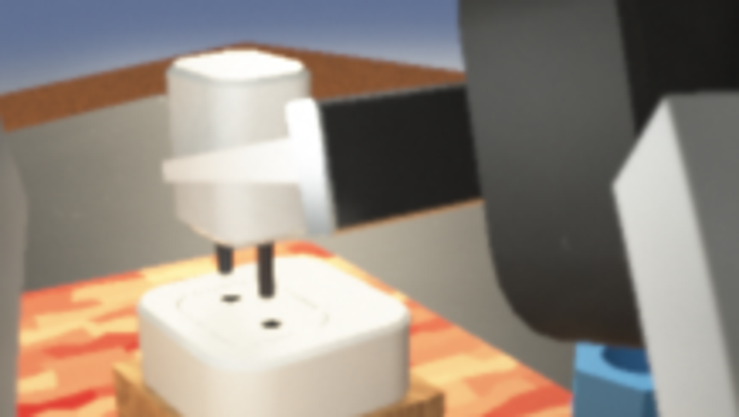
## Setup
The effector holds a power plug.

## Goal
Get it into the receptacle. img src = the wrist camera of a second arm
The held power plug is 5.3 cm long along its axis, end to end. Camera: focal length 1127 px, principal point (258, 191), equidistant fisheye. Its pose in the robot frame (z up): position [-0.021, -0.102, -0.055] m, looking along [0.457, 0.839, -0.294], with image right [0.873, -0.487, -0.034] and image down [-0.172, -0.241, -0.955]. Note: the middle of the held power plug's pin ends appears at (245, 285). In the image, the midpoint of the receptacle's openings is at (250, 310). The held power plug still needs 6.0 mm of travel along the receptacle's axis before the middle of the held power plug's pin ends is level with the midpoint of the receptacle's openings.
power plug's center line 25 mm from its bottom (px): (241, 184)
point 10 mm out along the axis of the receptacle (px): (249, 272)
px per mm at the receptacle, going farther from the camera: 1.6
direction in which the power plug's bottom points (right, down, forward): [0.03, 0.96, 0.29]
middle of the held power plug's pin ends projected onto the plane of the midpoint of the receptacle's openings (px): (246, 308)
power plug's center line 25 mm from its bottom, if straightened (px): (241, 184)

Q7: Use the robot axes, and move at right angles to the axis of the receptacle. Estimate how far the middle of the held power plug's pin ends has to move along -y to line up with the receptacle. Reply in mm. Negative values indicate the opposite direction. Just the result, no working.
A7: 2.0

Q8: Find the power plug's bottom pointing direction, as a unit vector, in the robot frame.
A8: [0.00, 0.00, -1.00]

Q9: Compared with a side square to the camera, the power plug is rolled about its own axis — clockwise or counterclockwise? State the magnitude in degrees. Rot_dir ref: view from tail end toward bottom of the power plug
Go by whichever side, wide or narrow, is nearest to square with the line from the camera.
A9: 30 degrees counterclockwise

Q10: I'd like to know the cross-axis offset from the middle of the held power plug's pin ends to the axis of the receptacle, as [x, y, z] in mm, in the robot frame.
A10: [0.1, -2.0, 0.0]

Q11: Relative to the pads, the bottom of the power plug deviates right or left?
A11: right
